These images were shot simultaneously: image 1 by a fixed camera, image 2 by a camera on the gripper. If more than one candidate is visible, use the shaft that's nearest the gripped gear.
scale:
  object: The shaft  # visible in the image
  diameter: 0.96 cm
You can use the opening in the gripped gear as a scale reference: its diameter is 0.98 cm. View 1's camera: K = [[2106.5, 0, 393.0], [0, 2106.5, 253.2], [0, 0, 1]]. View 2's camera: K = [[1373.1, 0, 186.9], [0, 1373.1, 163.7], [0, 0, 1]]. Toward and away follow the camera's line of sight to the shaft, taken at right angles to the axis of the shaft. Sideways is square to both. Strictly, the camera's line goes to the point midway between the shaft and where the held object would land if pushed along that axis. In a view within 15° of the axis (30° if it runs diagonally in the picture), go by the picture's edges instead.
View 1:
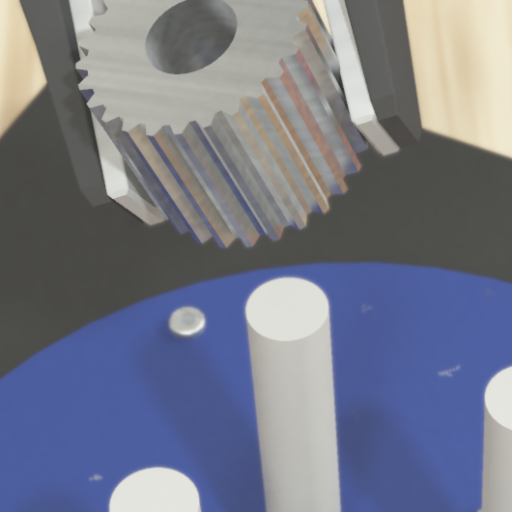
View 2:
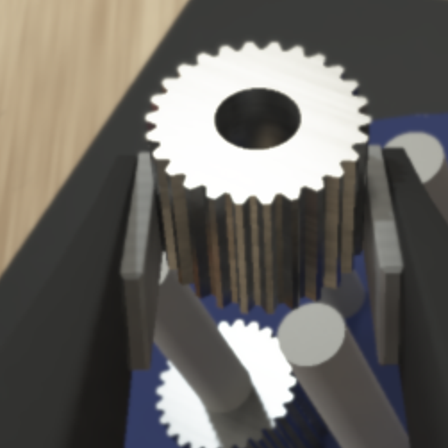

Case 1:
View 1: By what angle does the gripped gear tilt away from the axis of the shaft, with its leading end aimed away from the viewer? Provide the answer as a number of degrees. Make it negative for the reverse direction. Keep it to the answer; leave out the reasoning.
5
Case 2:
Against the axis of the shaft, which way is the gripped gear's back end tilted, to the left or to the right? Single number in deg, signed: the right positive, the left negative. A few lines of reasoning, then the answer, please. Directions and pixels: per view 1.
Leading end at [259, 151]
10 mm back along its center line: [225, 94]
If it were straight, that would be at [253, 83]
The difference has a component of 28.4 px to the left
At about 9.75 px/mm, that's 28.4 / 9.75 = 2.9 mm
Its back end leans asin(2.9 / 10) = 17° that way, so its leading end points to the right
=> -17
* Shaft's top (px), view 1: [287, 308]
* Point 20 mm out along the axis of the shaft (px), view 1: [277, 189]
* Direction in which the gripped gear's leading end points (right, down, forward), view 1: [0.30, 0.55, 0.78]
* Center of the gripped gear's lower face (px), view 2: [261, 231]
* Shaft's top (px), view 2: [310, 334]
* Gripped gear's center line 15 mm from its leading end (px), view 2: [258, 147]
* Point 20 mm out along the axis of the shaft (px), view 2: [264, 257]
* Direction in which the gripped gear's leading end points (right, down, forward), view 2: [0.06, 0.67, 0.74]
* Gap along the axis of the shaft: 25.9 mm
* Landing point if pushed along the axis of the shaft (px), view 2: [322, 333]
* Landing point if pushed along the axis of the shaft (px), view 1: [273, 308]
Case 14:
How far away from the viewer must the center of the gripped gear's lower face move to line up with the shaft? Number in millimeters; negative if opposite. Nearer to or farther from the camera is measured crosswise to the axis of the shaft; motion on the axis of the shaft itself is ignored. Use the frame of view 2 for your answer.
0.9
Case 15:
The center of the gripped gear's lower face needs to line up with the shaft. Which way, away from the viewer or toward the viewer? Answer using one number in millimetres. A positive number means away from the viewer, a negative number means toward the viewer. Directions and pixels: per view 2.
0.9
